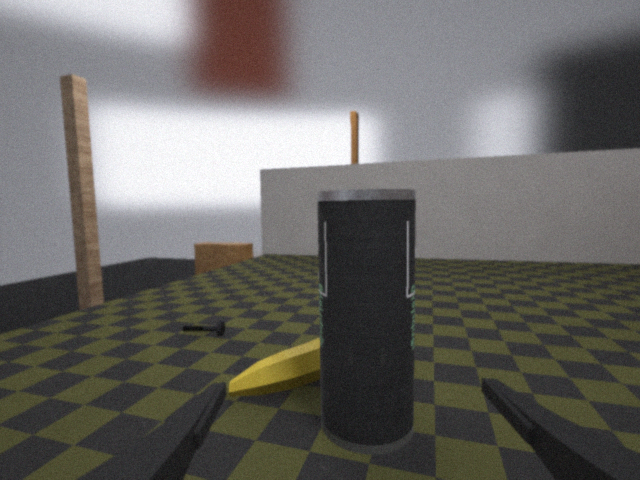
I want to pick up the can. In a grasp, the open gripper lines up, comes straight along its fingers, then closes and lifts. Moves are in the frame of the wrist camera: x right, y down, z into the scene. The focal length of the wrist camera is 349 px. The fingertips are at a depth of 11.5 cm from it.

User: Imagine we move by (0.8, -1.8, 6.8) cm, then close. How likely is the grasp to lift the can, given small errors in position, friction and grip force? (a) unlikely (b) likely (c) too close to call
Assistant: c

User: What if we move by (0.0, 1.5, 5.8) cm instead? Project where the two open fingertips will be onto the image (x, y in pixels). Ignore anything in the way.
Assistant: (257, 369) and (427, 366)

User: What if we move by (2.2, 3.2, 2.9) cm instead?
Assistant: (298, 435) and (502, 432)

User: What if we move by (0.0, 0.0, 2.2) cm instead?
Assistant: (241, 364) and (454, 360)
